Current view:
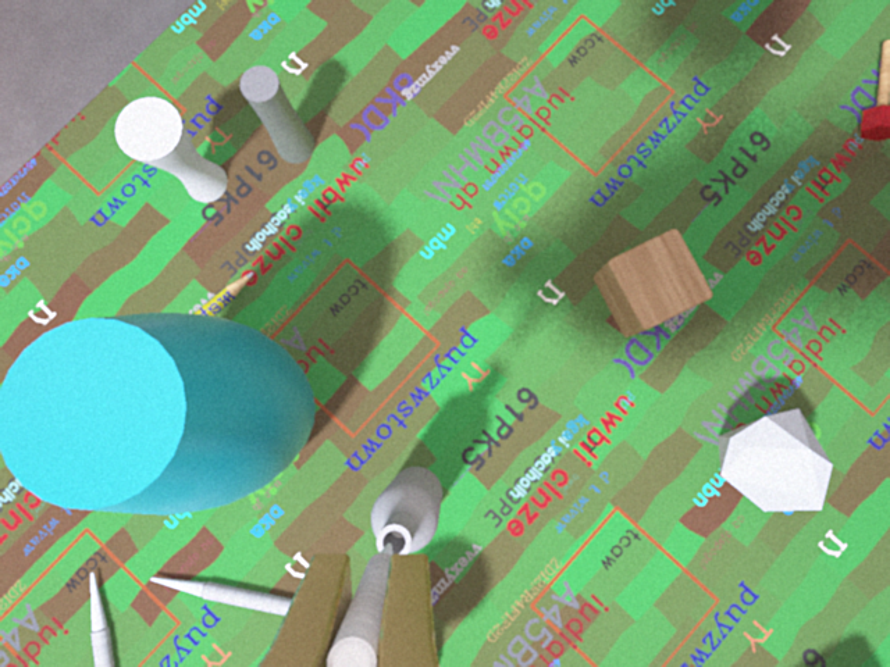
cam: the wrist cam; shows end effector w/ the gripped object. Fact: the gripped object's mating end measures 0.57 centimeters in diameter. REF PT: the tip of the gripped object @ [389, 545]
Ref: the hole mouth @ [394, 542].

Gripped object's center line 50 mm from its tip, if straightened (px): [362, 602]
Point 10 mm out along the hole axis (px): [390, 550]
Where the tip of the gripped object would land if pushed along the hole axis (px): [394, 534]

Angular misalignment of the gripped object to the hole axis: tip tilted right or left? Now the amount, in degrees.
Left, 2 degrees

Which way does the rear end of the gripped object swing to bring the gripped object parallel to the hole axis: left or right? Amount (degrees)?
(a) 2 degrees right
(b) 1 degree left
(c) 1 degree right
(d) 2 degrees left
d

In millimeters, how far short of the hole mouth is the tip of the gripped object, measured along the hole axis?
Unclear from nearly end-on: about 6 to 26 mm. A look from the side would help.
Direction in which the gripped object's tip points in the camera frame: [-0.03, 0.12, 0.99]

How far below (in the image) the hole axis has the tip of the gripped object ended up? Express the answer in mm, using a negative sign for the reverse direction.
-2.1

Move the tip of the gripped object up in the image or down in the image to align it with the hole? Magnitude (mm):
Down, 2.1 mm
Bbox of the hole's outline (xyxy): [382, 530, 405, 554]
